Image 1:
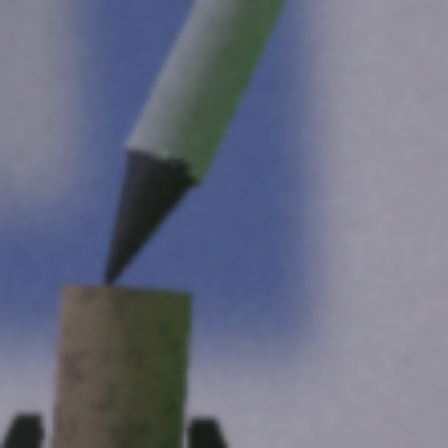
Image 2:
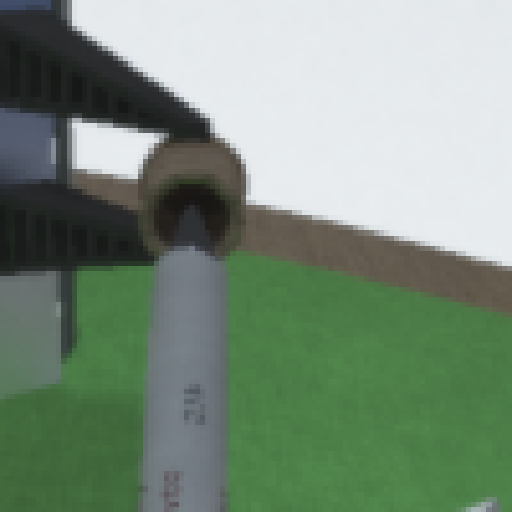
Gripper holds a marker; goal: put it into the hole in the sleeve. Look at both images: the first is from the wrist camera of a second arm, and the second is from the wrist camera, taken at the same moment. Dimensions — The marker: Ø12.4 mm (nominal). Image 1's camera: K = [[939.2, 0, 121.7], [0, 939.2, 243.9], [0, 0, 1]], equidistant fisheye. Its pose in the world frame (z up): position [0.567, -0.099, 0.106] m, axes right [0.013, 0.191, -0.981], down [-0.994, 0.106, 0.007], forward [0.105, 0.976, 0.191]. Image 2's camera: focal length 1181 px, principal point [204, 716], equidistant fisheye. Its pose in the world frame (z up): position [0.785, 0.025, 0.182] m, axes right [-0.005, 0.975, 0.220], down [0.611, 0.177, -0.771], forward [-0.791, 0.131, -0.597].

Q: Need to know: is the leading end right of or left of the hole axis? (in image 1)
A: Left
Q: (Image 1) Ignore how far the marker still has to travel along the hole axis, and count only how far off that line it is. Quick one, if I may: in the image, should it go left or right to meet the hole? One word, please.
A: right
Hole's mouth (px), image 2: [191, 221]
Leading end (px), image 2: [192, 206]
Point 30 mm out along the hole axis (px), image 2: [189, 275]
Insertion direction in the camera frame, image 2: [0.00, -0.65, 0.76]
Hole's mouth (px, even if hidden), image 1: [127, 290]
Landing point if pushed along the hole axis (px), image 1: [106, 289]
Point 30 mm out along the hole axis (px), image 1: [139, 88]
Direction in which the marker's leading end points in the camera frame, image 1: [-0.43, 0.90, -0.10]
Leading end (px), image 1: [106, 285]
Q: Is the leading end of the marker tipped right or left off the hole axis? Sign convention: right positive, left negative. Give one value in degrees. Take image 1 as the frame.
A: -22
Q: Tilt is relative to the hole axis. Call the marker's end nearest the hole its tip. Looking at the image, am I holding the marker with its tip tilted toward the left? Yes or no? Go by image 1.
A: Yes
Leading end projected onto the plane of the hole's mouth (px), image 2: [192, 205]
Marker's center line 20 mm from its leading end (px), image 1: [165, 161]
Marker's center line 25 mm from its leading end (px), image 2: [189, 298]
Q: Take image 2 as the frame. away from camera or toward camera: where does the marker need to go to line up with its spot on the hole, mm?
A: away from camera, 3 mm
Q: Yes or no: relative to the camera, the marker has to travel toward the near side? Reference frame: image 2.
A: No
